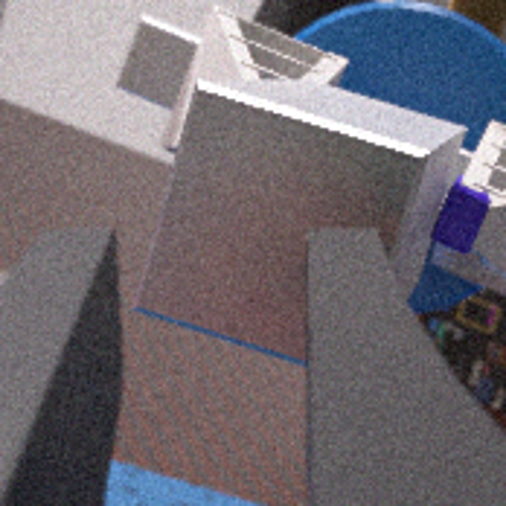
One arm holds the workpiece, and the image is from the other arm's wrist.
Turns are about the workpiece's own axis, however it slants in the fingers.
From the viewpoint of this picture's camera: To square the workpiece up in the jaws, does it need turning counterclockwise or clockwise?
Clockwise
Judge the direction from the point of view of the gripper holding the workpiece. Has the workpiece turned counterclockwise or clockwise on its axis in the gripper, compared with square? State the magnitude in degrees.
6° clockwise
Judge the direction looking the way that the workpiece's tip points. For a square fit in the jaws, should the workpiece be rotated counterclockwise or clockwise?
Counterclockwise
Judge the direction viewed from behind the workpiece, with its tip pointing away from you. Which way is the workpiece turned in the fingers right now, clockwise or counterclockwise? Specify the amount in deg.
6° clockwise
